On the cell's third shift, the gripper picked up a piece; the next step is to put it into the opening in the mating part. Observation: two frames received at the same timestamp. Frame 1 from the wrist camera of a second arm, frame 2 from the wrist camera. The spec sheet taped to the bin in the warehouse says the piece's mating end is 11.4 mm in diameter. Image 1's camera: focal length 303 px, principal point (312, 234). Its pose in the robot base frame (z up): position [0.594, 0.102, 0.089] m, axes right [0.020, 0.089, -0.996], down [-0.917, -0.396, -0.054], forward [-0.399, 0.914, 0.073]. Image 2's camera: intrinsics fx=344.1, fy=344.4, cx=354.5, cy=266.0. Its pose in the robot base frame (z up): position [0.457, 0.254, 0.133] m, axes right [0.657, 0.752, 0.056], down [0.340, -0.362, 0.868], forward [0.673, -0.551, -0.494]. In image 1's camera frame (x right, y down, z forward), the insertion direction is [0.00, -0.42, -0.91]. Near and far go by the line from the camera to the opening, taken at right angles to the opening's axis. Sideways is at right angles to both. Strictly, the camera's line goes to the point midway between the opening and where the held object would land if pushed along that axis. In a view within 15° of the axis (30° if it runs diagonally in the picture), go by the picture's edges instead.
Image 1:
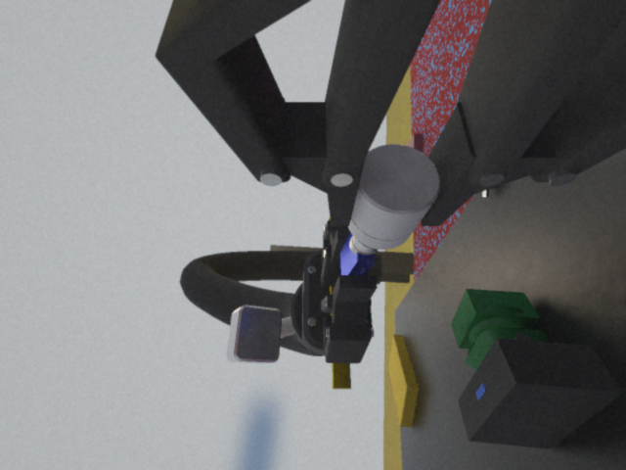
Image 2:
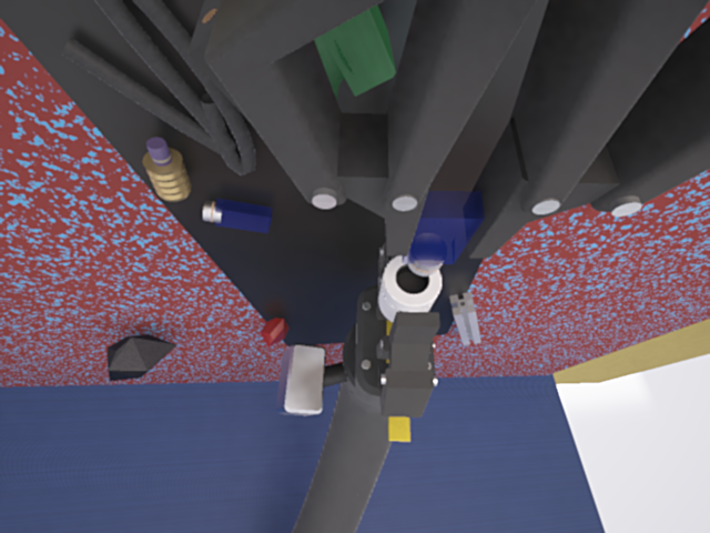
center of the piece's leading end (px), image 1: (369, 235)
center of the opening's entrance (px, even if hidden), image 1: (379, 219)
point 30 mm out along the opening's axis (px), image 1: (365, 252)
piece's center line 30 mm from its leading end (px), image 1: (351, 263)
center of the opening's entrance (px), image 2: (412, 278)
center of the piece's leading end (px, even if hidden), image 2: (423, 260)
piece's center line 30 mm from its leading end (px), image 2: (443, 217)
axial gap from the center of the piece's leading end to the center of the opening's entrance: 15.4 mm
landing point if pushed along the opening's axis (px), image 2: (416, 279)
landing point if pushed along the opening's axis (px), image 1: (377, 215)
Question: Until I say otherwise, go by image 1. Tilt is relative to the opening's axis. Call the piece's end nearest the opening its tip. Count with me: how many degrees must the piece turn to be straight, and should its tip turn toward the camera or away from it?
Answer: 4 degrees, toward the camera.
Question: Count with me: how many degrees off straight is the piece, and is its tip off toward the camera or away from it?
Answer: 4 degrees, away from the camera.
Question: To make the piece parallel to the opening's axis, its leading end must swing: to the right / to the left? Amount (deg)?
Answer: left, 5°
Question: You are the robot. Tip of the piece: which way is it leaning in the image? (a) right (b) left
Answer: a
